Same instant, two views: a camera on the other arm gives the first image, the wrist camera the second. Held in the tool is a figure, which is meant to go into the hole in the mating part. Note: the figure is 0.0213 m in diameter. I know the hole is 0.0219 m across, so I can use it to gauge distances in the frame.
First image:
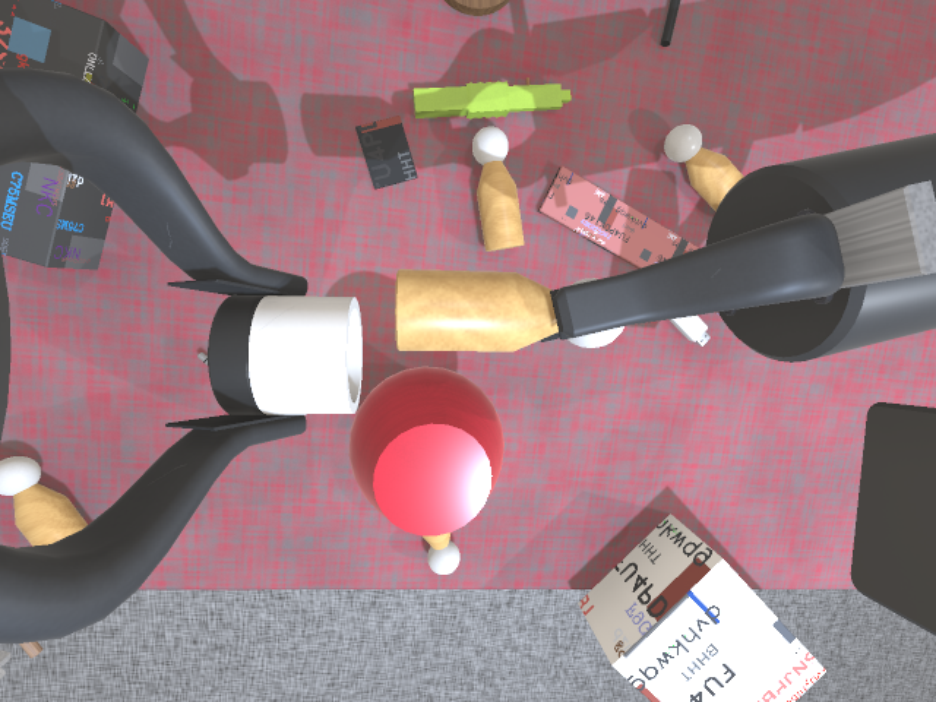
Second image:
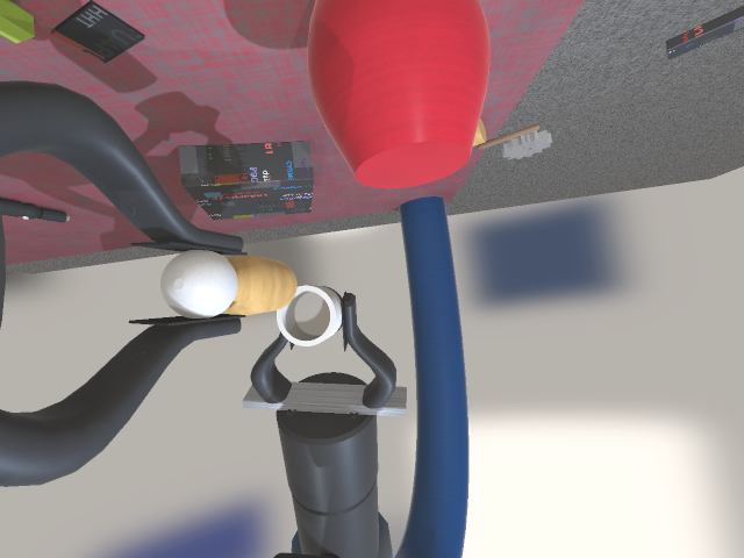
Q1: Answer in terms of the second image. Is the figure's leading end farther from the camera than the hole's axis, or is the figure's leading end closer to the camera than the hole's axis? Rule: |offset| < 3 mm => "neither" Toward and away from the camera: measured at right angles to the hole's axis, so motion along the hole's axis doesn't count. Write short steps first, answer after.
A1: The second image: leading end at (272, 285), hole at (305, 315)
The first image: leading end at (397, 310), hole at (355, 355)
Let g be the gap along the axis, d the offset away from the second image's camera, and s the offset downward in the second image
s ≈ -14.7 mm
In the second image it looks 9.9 mm out along the axis: 0.29 g + 0.95 d + 0.15 s = 9.9
In the first image it looks 10.7 mm out along the axis: 0.99 g - 0.02 d - 0.14 s = 10.7
Solving: g = 8.9 mm, d = 10.0 mm
Answer: Farther

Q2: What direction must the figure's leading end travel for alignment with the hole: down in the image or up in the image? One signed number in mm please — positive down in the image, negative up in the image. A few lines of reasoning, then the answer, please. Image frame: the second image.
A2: Leading end at (272, 285), hole at (305, 315)
Gap along the axis ≈ 8.9 mm
Pushed straight in, it lands at (280, 285)
Its miss has a component of 33.3 px up in the image
Scale that way ≈ 2.27 px/mm
Offset = 33.3 / 2.27 = 14.7 mm
Answer: 14.7

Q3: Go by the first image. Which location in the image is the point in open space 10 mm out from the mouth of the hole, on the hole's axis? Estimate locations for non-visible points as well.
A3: (398, 355)

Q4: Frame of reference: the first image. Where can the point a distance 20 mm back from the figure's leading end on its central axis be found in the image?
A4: (473, 311)

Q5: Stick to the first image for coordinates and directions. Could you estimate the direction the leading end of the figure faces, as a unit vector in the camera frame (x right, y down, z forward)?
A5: [-0.99, -0.01, -0.10]

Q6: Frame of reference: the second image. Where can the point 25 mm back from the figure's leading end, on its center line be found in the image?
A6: (245, 284)

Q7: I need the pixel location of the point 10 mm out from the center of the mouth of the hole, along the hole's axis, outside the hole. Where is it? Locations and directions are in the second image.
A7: (299, 317)

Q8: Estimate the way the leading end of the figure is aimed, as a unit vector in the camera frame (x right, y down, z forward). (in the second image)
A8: [0.10, 0.02, 0.99]

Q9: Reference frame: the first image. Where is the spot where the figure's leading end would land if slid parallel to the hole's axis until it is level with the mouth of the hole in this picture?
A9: (362, 309)

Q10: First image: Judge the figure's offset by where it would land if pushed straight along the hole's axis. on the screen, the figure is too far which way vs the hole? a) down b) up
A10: b

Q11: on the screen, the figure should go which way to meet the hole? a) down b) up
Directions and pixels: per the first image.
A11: a
